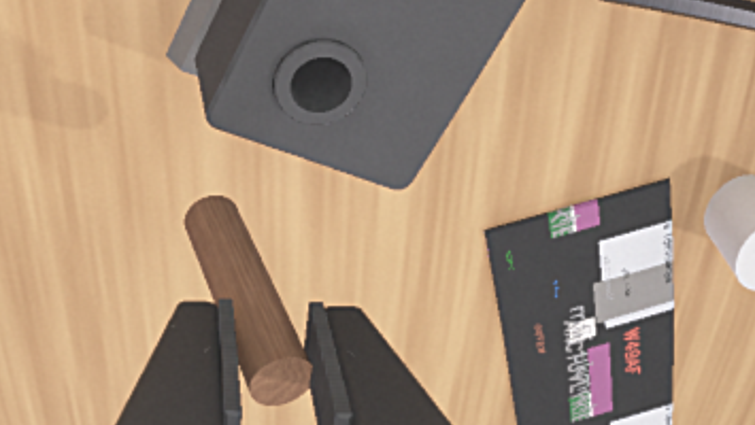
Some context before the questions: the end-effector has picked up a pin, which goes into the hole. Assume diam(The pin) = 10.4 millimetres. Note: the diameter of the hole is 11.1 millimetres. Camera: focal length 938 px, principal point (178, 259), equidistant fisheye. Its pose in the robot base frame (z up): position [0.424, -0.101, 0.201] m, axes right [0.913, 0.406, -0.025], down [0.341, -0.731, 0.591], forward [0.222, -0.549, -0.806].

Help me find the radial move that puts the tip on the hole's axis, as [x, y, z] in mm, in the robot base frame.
[6.6, 31.8, -0.7]
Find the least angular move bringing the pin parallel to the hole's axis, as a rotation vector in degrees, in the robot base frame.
[4, -8, 0]
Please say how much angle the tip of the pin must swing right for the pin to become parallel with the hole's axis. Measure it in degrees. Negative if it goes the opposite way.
9
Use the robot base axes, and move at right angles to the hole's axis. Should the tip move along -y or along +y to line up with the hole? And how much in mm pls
31.8 mm +y
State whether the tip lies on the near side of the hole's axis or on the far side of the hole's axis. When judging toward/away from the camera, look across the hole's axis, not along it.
Far side
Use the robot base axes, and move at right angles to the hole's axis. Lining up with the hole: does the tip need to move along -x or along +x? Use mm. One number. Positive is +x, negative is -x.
6.6
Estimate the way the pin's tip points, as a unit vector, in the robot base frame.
[-0.24, -0.07, -0.97]
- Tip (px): (211, 218)
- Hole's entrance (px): (321, 85)
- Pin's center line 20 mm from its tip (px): (240, 285)
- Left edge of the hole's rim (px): (290, 93)
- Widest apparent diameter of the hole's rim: 63 px
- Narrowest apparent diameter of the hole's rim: 54 px
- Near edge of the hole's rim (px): (315, 58)
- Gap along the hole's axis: 2.1 mm
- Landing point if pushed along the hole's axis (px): (210, 211)
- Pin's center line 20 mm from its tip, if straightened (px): (222, 287)
